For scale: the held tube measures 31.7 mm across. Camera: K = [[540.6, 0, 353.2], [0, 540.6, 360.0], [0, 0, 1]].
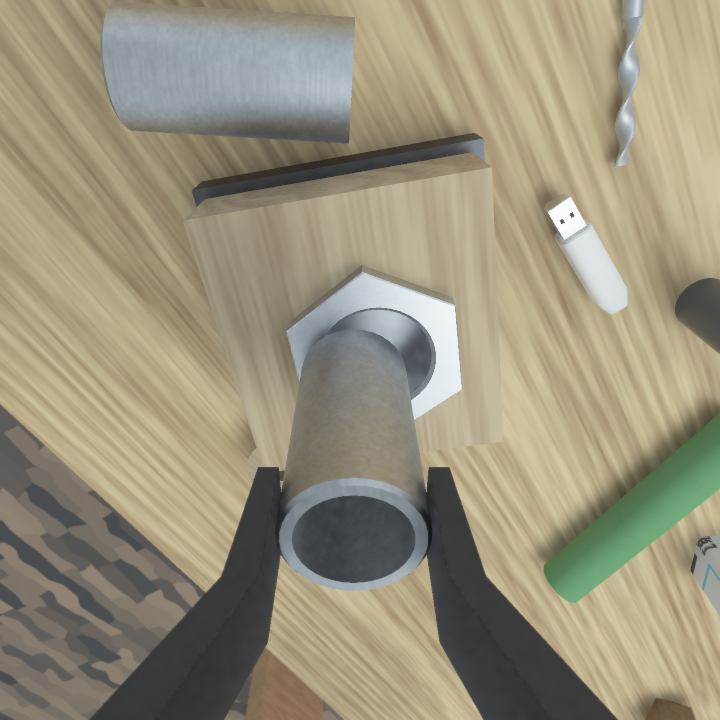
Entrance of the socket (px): (377, 361)
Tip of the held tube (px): (353, 376)
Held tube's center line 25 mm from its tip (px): (353, 425)
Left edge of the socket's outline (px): (322, 363)
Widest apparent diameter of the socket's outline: 109 px
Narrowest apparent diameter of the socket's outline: 95 px
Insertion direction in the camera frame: [0.00, -0.49, 0.87]
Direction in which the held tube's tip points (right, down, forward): [0.00, -0.49, 0.87]
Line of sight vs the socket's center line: 30°
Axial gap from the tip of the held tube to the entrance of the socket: 2.1 mm
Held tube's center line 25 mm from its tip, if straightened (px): (353, 425)
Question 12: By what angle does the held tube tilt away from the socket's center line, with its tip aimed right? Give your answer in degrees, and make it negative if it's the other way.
0
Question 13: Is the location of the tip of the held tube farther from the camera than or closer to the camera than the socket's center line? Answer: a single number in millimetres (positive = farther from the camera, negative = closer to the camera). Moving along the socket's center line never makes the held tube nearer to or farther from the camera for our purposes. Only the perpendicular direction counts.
+3.6
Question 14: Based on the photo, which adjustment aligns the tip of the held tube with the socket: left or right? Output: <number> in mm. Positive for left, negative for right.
-7.2
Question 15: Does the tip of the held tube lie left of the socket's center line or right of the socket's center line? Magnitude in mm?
7.2 mm left
